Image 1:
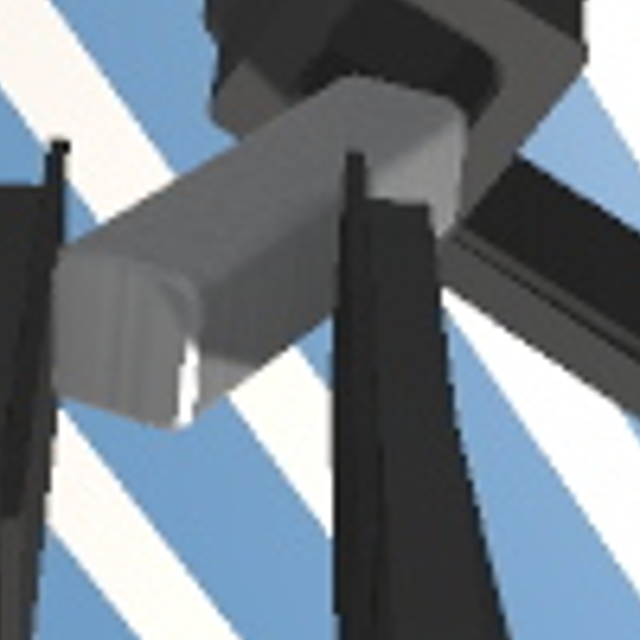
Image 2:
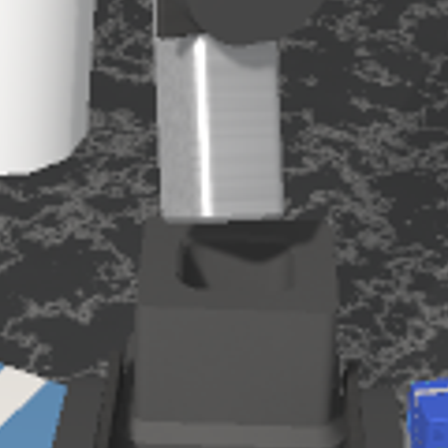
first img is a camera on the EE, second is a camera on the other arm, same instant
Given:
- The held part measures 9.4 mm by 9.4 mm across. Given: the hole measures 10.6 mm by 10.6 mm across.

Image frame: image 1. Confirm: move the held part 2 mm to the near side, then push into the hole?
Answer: Not yet. Swing the held part's back end 24° right and 10° to the far side, pivoting on its tip. Turn it 30° clockwise, as seen from its back end. Then make that move, and push it straight in.
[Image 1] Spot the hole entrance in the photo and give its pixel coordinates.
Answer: (396, 85)
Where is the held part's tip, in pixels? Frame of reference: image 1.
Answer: (397, 152)
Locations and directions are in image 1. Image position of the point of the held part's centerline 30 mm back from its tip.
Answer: (171, 304)
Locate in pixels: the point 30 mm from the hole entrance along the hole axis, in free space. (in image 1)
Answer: (383, 332)
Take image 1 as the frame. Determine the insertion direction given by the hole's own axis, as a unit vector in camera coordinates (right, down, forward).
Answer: [0.05, -0.44, 0.89]
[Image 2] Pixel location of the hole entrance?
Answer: (238, 261)
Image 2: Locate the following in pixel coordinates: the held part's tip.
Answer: (222, 220)
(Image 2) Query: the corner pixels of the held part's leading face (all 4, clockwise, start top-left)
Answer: (162, 222), (239, 218), (283, 218), (205, 222)
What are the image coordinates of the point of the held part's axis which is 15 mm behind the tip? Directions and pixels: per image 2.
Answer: (215, 61)
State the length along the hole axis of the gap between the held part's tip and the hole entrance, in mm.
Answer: 5 mm
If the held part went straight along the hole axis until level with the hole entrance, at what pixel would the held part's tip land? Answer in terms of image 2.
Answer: (220, 267)
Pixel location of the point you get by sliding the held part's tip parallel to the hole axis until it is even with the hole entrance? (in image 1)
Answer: (399, 114)
